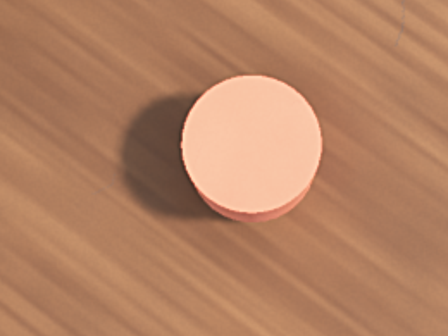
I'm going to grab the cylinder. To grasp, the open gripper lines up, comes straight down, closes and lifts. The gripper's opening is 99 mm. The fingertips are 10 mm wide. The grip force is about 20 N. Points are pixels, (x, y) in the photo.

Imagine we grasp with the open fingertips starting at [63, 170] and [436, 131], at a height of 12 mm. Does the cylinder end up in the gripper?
Yes
